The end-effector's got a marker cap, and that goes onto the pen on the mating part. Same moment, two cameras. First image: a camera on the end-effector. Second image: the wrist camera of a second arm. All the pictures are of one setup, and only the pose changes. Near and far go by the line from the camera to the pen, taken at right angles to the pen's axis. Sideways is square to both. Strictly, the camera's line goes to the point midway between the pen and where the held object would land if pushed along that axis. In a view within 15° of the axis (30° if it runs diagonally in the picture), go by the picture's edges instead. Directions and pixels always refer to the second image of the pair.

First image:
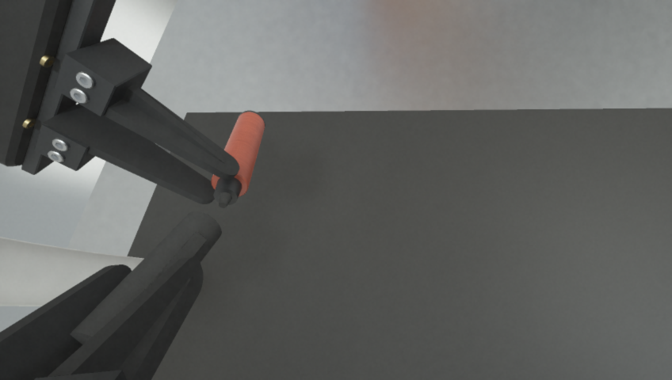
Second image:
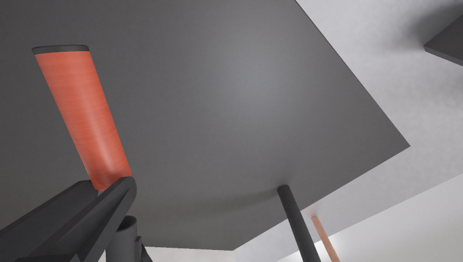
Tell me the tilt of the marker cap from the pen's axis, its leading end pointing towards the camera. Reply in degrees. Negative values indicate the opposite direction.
-7
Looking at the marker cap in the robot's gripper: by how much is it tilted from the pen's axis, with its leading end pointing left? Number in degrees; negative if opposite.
-15
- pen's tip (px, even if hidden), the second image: (122, 200)
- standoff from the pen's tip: 14 mm

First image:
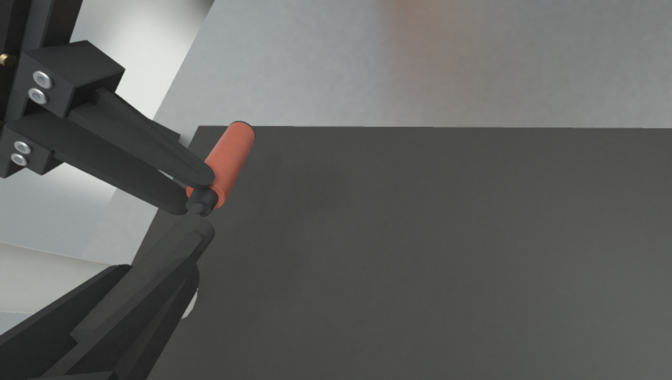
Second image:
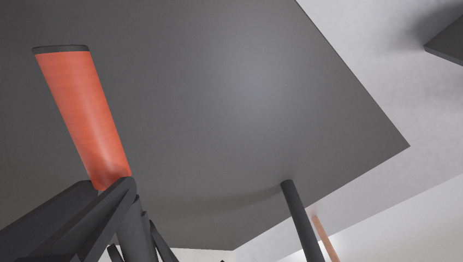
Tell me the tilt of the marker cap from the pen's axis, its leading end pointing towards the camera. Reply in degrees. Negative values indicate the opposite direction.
-7
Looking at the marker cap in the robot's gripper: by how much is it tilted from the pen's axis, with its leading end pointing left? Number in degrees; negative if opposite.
-5
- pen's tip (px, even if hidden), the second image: (122, 200)
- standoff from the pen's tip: 3 mm

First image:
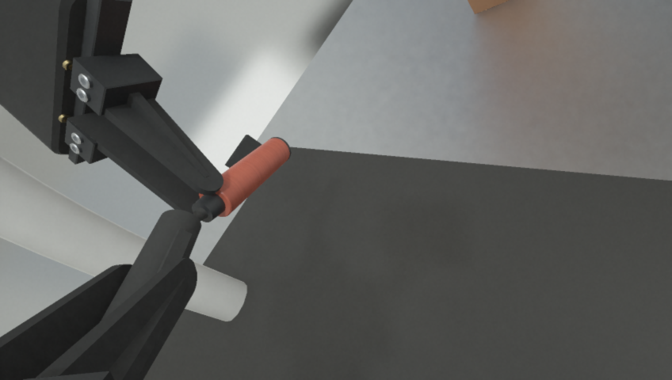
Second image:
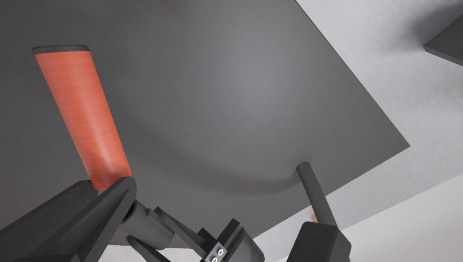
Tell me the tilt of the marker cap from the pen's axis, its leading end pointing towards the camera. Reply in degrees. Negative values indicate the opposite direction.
+14
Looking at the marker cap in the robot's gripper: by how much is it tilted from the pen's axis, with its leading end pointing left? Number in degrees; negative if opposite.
+19
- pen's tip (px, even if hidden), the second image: (122, 200)
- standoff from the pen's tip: 5 mm

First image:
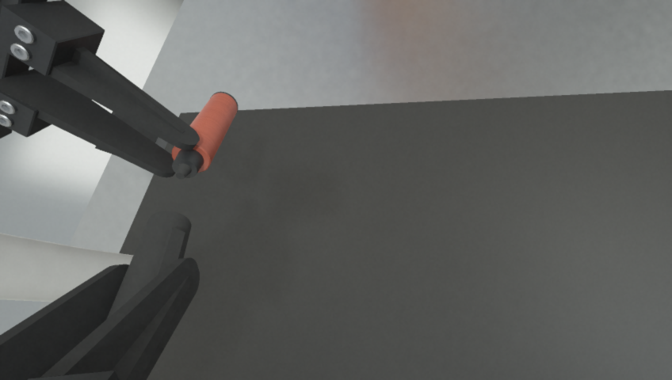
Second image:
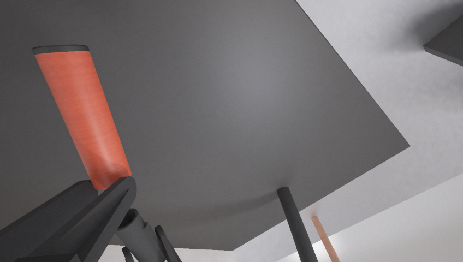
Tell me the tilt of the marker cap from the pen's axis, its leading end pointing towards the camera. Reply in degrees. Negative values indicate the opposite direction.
+1
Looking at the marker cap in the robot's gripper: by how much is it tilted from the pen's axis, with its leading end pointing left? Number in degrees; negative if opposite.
+9
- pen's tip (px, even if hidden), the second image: (122, 200)
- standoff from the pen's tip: 22 mm
